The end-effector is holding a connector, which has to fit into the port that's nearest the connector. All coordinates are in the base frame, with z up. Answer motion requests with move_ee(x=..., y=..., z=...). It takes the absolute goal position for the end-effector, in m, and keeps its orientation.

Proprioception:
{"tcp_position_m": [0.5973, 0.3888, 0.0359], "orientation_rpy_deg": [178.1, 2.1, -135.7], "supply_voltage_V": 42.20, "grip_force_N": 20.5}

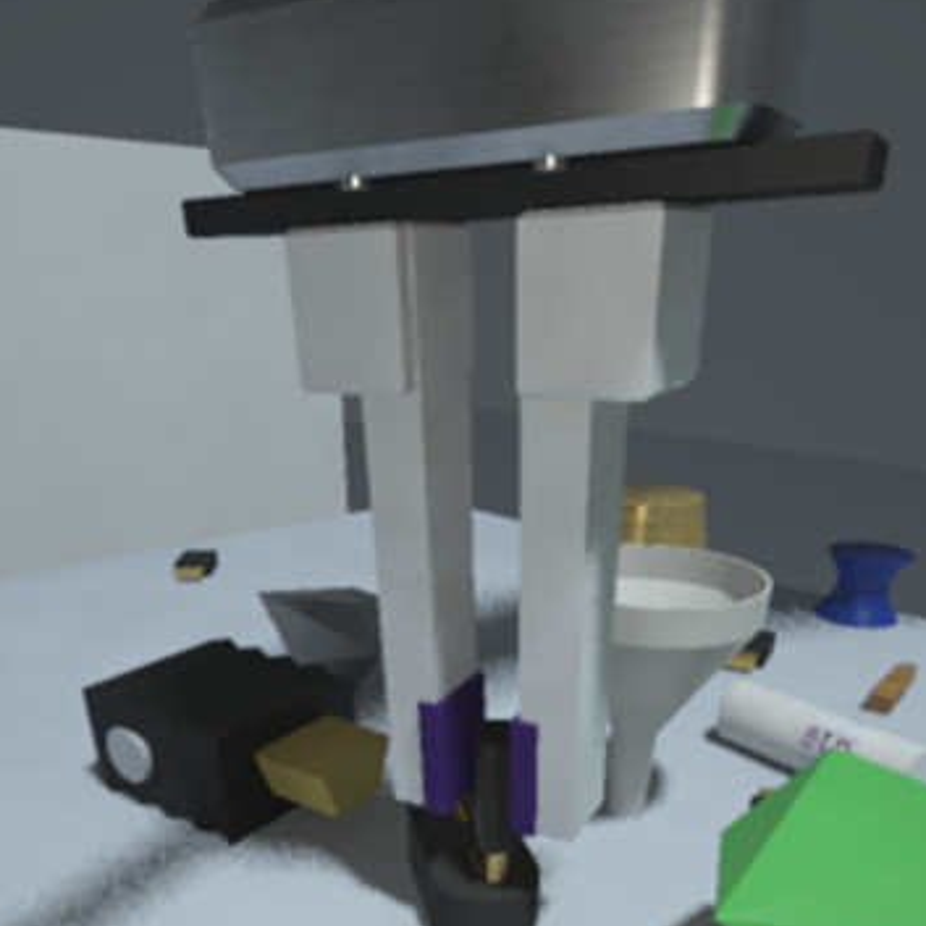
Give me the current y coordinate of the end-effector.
0.3888
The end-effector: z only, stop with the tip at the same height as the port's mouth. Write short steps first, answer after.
Now at [0.5973, 0.3888, 0.0359]
Move by [0.0000, 0.0000, -0.0006]
x: 0.5973 + 0.0000 = 0.5973
y: 0.3888 + 0.0000 = 0.3888
z: 0.0359 - 0.0006 = 0.0353
Answer: move_ee(x=0.5973, y=0.3888, z=0.0353)
